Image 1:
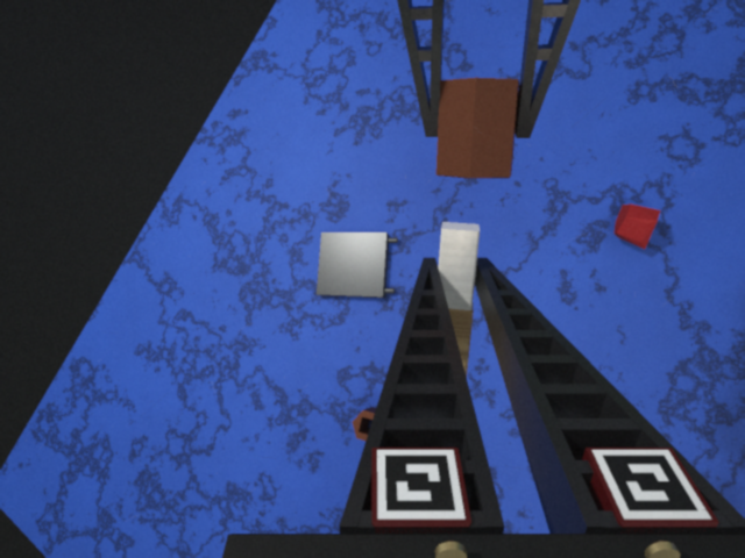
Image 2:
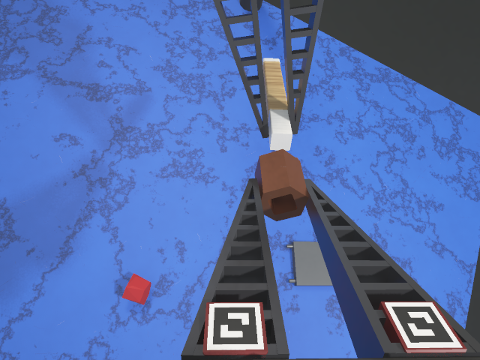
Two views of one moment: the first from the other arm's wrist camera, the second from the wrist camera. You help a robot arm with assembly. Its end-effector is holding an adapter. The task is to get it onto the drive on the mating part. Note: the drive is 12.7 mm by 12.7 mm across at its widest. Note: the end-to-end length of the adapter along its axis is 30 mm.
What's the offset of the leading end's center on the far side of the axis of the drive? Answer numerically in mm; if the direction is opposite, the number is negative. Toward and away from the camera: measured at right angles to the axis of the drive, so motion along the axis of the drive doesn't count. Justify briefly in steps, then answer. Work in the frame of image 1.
Image 1: leading end at [474, 175], drive at [460, 226]
Image 2: leading end at [276, 166], drive at [281, 142]
Let g be the gap along the axis, d the offset away from image 1's camera, and s the offset to the right in image 1
s ≈ 3.0 mm
In image 1 it looks 17.8 mm out along the axis: 0.98 g + 0.19 d = 17.8
In image 2 it looks 14.1 mm out along the axis: 0.6 g + 0.78 d - 0.2 s = 14.1
Solving: g = 17.1 mm, d = 5.7 mm
Final answer: 5.7
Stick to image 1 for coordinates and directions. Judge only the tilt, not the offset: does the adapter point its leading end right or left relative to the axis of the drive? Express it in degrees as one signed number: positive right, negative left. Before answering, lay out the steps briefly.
Leading end at [474, 175]
30 mm back along its center line: [480, 81]
If it were straight, that would be at [483, 81]
The difference has a component of 2.9 px left
At about 3.12 px/mm, that's 2.9 / 3.12 = 0.9 mm
Its back end leans asin(0.9 / 30) = 2° that way, so its leading end points right
Final answer: 2
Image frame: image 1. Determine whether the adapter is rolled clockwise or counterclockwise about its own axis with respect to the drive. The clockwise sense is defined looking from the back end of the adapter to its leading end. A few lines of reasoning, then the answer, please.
Across its leading end, its midline runs from [438, 175] to [509, 174]
Matched to the drive, that would run from [436, 174] to [513, 176]
So it's rolled about 23° counterclockwise
Final answer: Counterclockwise
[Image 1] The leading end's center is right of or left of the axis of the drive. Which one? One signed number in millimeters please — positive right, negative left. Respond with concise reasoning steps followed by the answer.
Leading end at [474, 175], drive at [460, 226]
Gap along the axis ≈ 17.0 mm
Pushed straight on, it lands at [469, 223]
Its miss has a component of 8.9 px right
Scale that way ≈ 2.92 px/mm
Offset = 8.9 / 2.92 = 3.0 mm
Final answer: 3.0
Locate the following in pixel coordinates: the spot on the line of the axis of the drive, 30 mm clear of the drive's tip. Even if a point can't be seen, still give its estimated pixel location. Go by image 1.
[468, 135]
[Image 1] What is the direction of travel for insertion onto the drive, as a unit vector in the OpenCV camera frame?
[-0.04, 0.95, 0.30]
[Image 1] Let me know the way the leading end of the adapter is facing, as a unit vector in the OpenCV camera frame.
[-0.01, 0.96, 0.28]
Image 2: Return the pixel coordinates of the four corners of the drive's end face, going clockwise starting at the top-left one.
[271, 133], [292, 134], [289, 150], [269, 150]
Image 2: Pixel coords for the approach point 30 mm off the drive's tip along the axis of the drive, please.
[285, 174]
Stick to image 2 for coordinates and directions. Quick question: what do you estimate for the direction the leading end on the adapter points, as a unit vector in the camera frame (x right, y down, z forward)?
[-0.02, -0.69, 0.72]
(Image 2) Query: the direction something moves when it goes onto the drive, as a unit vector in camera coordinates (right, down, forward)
[0.01, -0.68, 0.73]
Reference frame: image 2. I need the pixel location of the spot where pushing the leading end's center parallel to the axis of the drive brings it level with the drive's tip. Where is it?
[274, 149]
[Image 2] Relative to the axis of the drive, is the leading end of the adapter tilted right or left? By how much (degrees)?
2 degrees left
